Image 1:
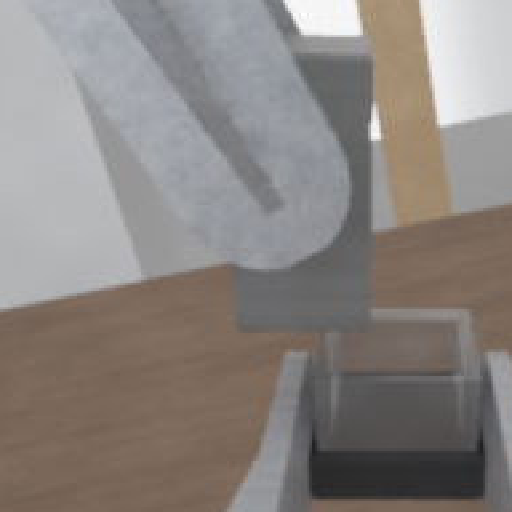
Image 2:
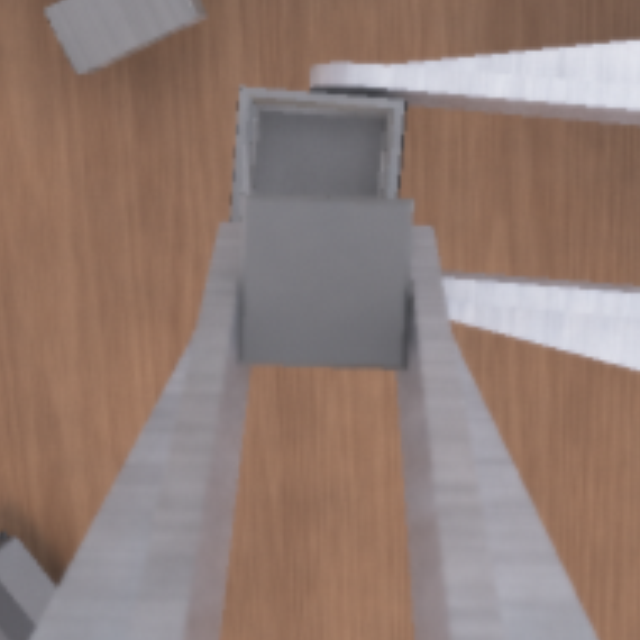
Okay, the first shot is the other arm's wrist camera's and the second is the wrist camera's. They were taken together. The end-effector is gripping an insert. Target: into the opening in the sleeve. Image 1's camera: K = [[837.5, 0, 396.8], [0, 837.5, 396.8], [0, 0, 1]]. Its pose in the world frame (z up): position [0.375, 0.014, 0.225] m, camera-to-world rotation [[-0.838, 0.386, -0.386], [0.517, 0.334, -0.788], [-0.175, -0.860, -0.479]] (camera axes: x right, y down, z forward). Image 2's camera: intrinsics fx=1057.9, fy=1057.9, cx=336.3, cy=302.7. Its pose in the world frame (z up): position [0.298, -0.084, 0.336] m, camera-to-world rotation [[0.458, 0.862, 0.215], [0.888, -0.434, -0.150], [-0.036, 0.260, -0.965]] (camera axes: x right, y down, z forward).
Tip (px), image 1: (307, 306)
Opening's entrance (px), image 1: (397, 341)
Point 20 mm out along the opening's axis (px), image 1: (397, 231)
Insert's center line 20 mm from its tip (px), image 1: (303, 186)
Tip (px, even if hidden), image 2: (326, 270)
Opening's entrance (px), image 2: (315, 175)
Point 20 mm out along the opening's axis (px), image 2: (314, 171)
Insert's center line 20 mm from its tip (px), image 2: (325, 275)
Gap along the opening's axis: 8 mm
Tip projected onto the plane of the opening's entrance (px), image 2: (326, 267)
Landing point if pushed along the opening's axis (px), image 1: (309, 349)
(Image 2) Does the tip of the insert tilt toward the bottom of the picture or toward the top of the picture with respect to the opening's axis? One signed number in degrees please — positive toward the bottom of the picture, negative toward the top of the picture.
+1
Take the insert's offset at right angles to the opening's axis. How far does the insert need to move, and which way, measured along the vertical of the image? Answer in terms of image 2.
15 mm toward the top
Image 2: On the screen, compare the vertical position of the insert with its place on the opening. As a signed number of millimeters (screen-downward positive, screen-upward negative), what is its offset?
+15 mm
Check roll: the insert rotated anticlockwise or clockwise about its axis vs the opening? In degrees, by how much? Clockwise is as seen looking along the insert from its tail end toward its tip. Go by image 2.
3° anticlockwise
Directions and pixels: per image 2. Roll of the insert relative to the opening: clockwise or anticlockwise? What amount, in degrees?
3° anticlockwise
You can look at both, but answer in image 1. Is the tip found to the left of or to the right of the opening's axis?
Left
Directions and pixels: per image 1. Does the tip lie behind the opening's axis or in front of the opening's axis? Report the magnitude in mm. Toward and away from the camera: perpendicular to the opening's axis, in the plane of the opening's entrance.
2 mm in front
